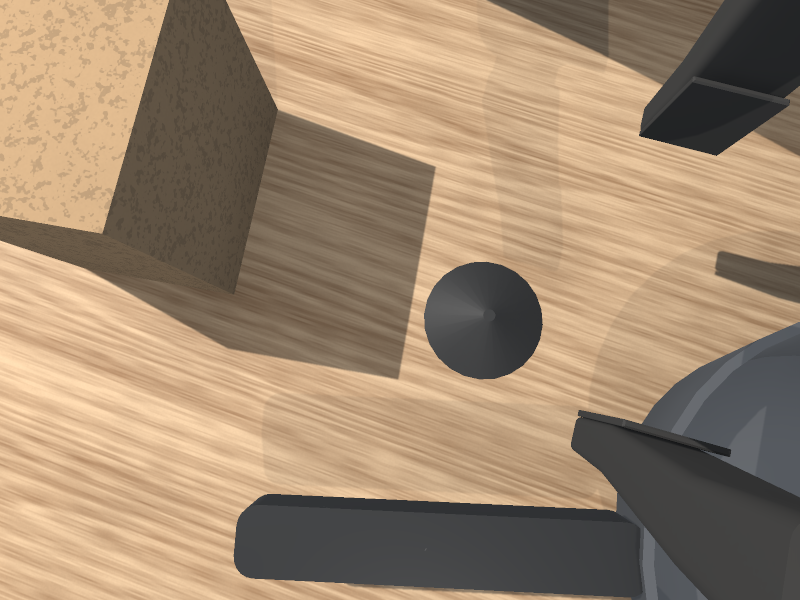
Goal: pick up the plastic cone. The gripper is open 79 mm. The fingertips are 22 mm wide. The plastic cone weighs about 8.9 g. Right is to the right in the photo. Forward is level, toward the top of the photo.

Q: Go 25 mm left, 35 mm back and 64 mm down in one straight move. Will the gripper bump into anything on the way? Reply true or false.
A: true
